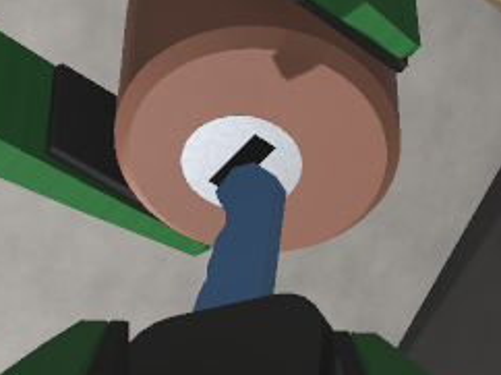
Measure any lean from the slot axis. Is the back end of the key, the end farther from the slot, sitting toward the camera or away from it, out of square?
Away from it

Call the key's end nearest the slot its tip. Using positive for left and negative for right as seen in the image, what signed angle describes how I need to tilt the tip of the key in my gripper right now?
5.1°

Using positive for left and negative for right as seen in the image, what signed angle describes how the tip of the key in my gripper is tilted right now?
-5.1°

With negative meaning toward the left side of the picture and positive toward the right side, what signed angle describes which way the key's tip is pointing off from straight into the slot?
+5.1°

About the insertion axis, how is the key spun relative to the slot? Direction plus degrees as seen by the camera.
CW 25.4°

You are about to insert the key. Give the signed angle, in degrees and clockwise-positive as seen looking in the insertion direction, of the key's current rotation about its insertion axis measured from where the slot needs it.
+25.4°

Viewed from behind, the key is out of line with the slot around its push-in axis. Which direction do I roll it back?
Counterclockwise

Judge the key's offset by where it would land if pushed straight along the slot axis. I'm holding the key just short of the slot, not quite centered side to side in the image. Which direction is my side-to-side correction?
Leftward.

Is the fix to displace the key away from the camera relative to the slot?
Yes

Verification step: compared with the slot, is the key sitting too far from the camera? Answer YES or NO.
NO

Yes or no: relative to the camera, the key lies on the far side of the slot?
No
